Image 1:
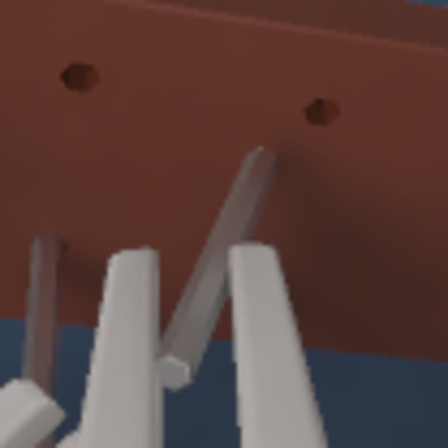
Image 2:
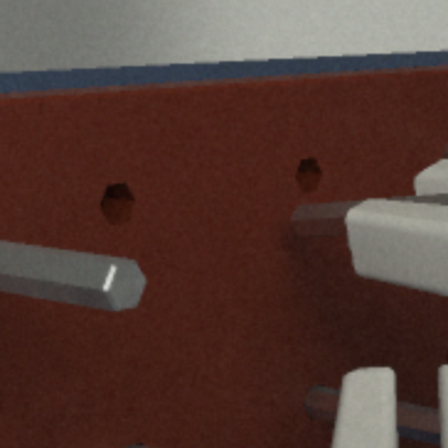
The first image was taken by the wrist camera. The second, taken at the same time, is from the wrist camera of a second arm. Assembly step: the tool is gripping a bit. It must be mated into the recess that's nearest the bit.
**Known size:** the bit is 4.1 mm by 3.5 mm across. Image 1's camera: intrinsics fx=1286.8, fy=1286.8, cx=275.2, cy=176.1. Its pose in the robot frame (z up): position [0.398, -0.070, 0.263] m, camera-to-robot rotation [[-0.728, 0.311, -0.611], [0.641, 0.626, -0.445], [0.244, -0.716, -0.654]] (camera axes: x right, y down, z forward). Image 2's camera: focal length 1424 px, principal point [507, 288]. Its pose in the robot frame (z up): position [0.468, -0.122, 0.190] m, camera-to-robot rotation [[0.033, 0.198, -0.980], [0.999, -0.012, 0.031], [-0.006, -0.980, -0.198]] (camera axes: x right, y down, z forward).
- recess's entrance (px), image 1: [322, 112]
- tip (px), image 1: [263, 160]
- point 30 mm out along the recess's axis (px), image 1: [352, 302]
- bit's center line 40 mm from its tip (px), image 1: [171, 373]
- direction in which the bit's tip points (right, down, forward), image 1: [0.20, -0.50, 0.84]
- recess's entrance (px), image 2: [309, 175]
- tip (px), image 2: [304, 220]
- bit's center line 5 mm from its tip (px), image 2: [325, 219]
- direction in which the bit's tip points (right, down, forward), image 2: [-0.58, -0.01, 0.81]
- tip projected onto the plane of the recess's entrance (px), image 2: [271, 217]
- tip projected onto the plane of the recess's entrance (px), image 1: [260, 130]
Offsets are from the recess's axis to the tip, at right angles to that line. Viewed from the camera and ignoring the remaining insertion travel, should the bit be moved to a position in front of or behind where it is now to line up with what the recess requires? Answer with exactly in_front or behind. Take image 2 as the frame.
behind
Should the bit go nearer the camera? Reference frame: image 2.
No
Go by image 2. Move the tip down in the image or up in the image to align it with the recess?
up
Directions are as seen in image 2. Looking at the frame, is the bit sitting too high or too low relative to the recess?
Too low
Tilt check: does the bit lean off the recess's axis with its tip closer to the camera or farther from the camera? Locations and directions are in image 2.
farther
